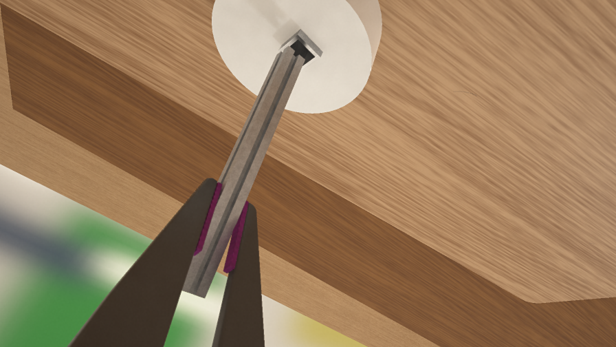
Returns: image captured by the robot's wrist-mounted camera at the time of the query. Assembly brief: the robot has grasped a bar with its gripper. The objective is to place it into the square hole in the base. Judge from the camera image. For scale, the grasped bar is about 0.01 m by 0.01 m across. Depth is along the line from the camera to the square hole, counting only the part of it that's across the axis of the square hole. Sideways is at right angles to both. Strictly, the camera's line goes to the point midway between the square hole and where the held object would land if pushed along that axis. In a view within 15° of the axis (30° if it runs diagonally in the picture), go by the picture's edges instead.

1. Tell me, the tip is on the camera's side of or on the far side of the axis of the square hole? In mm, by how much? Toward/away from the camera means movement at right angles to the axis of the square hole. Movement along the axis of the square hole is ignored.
camera's side, 2.5 mm
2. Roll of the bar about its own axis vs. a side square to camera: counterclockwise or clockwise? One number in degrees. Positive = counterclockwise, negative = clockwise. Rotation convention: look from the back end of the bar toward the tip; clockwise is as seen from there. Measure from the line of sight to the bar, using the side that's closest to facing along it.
-20.9
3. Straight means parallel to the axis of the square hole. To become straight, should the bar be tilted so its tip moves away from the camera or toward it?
It should be tilted so its tip moves away from the camera.
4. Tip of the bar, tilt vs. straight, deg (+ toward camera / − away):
9.4°
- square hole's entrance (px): (299, 54)
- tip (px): (290, 56)
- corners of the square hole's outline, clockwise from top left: (283, 51), (298, 39), (315, 56), (300, 67)
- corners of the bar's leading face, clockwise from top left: (276, 54), (288, 45), (305, 59), (292, 67)
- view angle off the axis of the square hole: 41.4°
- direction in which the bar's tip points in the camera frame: [0.31, -0.87, 0.39]
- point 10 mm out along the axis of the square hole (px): (292, 67)
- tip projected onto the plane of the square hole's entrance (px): (295, 47)
